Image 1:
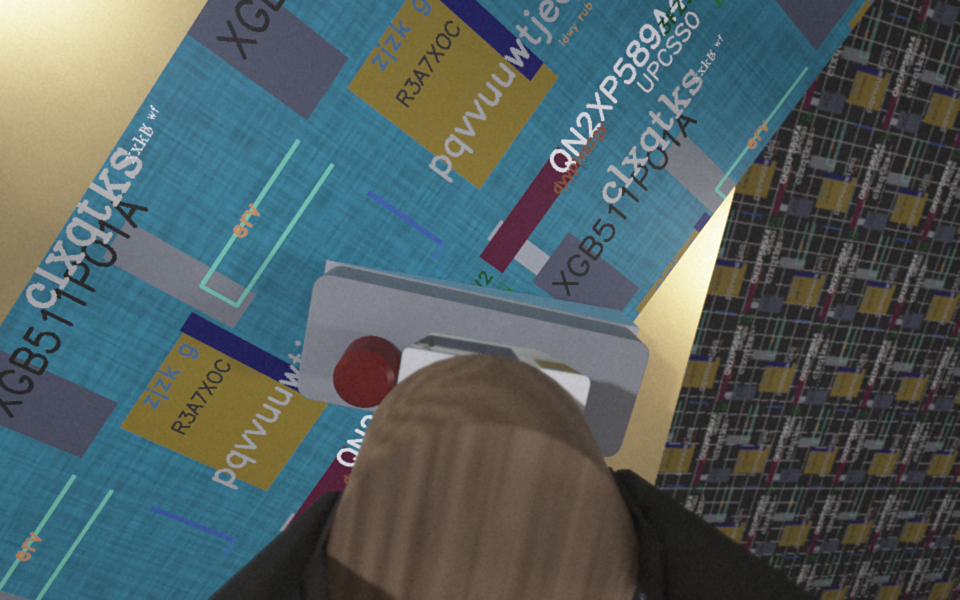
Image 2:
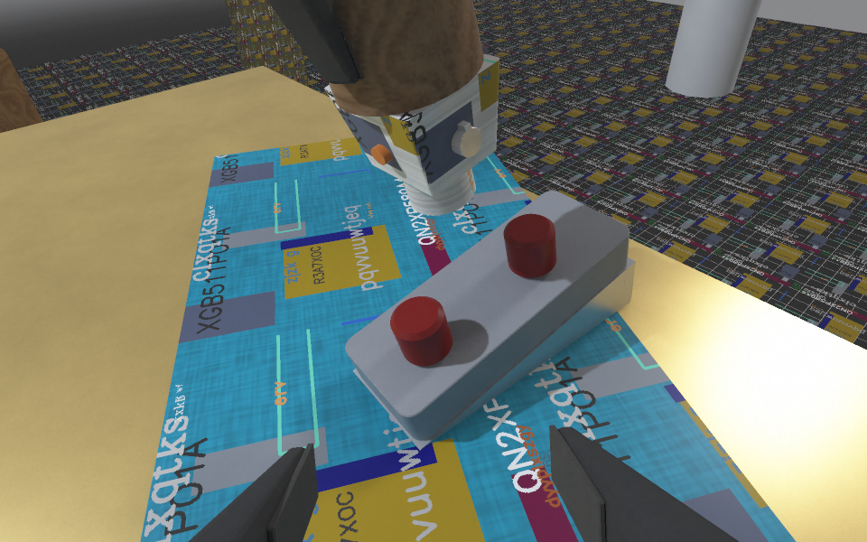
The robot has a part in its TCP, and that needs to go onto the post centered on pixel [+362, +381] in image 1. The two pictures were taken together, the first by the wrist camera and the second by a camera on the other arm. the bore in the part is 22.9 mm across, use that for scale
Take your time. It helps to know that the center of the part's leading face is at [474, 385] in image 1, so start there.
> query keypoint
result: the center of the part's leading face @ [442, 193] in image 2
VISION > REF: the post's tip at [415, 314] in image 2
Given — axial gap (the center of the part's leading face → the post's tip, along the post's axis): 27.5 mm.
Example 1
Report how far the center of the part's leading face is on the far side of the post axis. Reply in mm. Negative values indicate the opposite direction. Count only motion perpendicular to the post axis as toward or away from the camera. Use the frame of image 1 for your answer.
-17.6
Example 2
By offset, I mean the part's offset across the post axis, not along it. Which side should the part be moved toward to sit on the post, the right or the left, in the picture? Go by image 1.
left
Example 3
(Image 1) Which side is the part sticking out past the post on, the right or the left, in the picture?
right
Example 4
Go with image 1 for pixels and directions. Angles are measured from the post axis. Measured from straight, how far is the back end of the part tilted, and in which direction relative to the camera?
2°, toward the camera
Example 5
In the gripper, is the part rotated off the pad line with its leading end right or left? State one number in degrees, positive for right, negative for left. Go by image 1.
1
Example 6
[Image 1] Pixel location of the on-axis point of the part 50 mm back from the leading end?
[478, 467]
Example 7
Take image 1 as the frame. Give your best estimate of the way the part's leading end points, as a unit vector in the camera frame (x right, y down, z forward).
[-0.03, -0.19, 0.98]
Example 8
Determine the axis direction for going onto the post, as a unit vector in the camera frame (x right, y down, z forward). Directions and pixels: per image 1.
[-0.03, -0.23, 0.97]
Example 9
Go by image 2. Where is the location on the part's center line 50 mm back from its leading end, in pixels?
[407, 72]
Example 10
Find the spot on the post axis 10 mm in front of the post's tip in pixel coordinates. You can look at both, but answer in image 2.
[409, 298]
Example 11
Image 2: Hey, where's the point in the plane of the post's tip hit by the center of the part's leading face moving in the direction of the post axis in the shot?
[455, 243]
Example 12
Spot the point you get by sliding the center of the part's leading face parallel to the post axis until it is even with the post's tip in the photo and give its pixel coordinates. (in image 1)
[472, 355]
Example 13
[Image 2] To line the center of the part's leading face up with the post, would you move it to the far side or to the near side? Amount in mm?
Near side, 31.2 mm
